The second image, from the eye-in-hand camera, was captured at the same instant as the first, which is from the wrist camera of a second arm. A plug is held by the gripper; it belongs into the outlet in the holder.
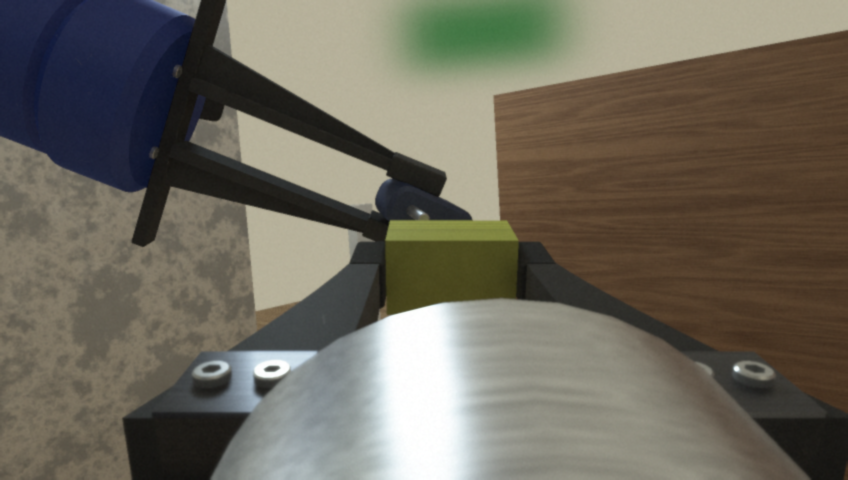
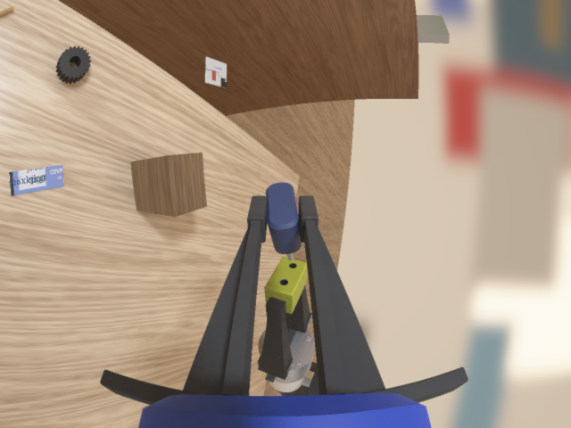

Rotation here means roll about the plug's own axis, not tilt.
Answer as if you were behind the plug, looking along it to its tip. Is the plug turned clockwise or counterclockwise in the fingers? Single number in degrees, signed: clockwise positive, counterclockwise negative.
-4

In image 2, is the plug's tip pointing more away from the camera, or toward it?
Away

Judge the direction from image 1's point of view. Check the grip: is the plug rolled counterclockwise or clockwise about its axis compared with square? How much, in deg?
Clockwise, 4°

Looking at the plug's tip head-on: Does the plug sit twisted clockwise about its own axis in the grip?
Yes

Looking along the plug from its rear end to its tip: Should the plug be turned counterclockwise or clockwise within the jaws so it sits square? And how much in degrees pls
Clockwise, 4°
